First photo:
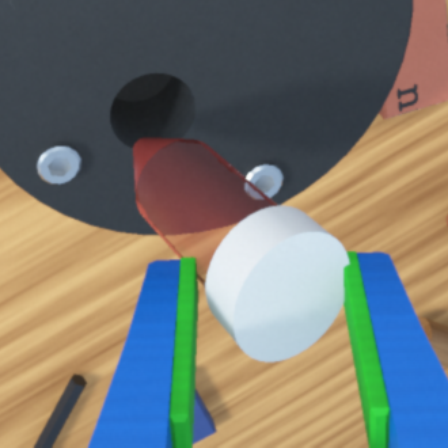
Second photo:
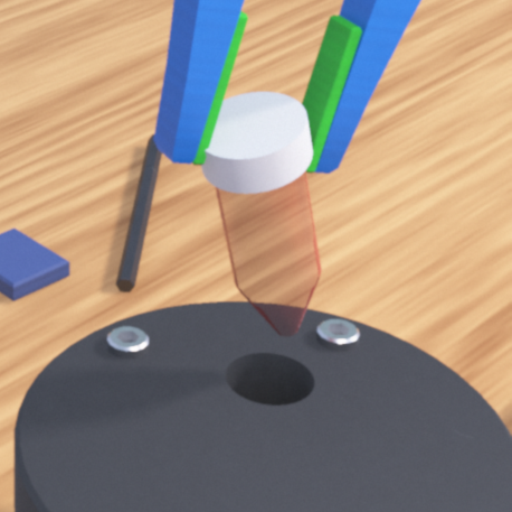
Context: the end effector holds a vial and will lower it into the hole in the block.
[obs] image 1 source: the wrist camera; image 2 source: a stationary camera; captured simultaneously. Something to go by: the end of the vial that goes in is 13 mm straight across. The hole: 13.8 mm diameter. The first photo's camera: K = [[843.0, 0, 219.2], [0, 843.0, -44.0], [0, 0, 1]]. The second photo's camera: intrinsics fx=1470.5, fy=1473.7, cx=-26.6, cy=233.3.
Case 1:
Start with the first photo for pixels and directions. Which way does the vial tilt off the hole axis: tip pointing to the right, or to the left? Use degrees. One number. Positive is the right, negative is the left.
-16

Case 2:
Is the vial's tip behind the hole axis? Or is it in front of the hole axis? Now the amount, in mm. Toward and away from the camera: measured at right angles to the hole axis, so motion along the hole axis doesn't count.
Behind, 0.6 mm

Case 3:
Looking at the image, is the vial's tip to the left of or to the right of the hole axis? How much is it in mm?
Left, 3.2 mm

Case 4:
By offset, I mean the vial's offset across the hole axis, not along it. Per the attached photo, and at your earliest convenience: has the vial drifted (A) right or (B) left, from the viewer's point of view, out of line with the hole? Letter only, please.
B
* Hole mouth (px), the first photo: [153, 112]
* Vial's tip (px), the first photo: [143, 147]
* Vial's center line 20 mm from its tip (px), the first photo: [208, 212]
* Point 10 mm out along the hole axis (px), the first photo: [165, 145]
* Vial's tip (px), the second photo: [287, 329]
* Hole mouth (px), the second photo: [269, 378]
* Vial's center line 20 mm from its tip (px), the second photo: [269, 231]
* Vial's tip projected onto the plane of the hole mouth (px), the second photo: [283, 370]
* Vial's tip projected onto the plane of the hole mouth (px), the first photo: [135, 122]
